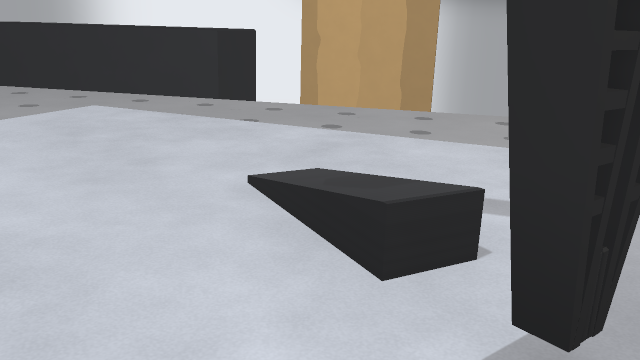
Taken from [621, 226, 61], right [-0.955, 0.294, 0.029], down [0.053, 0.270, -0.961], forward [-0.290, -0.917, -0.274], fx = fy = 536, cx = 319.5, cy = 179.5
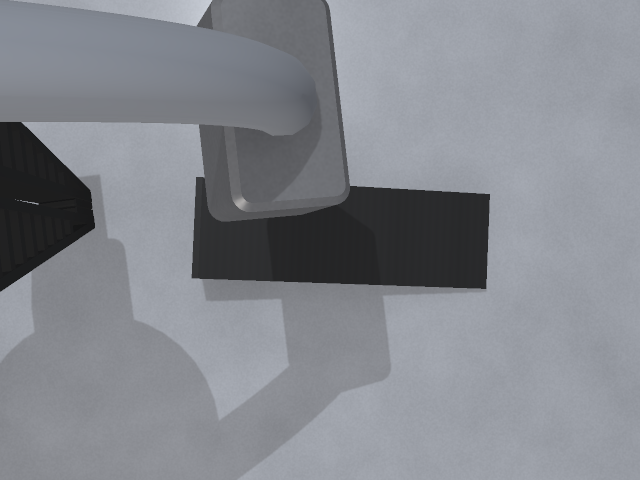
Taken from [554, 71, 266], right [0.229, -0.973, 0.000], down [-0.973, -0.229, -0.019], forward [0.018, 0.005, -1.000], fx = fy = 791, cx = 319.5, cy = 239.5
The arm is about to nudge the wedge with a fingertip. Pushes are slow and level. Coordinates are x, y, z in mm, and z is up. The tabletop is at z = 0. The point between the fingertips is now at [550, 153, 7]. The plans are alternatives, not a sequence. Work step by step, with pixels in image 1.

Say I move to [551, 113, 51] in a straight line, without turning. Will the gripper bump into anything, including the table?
Path of the gripper's tip: [556, 327] to [463, 73]
Height above the table: 7 mm to 51 mm
Nothing is in the way.
Answer: No.

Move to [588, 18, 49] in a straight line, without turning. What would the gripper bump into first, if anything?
Path of the gripper's tip: [556, 327] to [242, 56]
Height above the table: 7 mm to 49 mm
After 37 mm, a finger hits the wedge at [432, 196].
Answer: The wedge

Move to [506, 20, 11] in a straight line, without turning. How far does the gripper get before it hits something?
Path of the gripper's tip: [556, 327] to [429, 148]
Height above the table: 7 mm to 11 mm
After 40 mm, a finger hits the wedge at [484, 197].
Answer: About 40 mm
